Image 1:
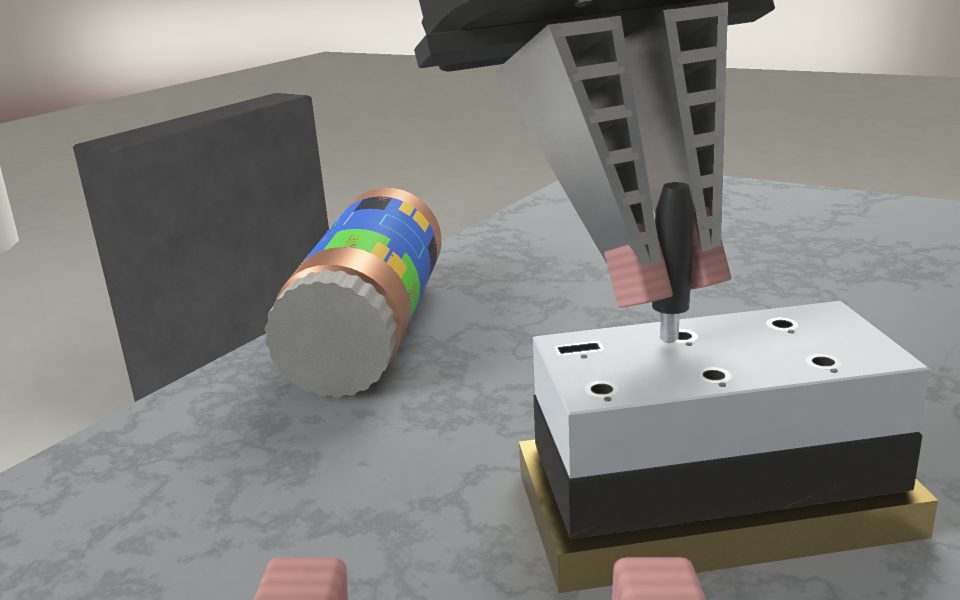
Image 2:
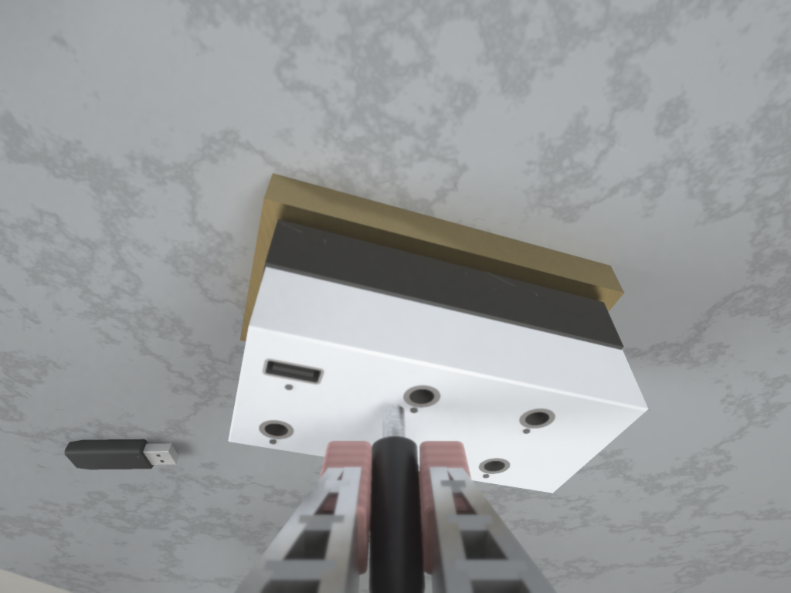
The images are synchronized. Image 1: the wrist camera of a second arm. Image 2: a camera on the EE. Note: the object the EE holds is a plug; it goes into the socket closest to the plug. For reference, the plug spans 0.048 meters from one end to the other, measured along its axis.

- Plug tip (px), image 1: (669, 340)
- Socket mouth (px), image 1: (681, 336)
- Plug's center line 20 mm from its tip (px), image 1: (671, 278)
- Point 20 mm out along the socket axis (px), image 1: (683, 275)
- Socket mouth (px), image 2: (421, 396)
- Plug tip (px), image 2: (393, 408)
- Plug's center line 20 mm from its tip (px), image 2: (395, 485)
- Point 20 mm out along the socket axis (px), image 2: (425, 471)
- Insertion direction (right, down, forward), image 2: [0.00, -0.68, 0.73]
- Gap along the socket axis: 1.6 mm
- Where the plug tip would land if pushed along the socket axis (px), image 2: (393, 403)
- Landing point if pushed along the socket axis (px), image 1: (668, 345)

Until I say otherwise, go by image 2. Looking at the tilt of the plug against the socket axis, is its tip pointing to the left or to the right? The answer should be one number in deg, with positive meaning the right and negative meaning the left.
-0.8

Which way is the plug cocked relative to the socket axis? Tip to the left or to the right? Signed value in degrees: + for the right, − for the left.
-0.8

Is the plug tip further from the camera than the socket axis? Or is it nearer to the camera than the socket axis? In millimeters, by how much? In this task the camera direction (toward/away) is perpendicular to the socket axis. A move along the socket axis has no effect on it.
Further, 2.6 mm

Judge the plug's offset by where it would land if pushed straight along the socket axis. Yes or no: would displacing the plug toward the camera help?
Yes
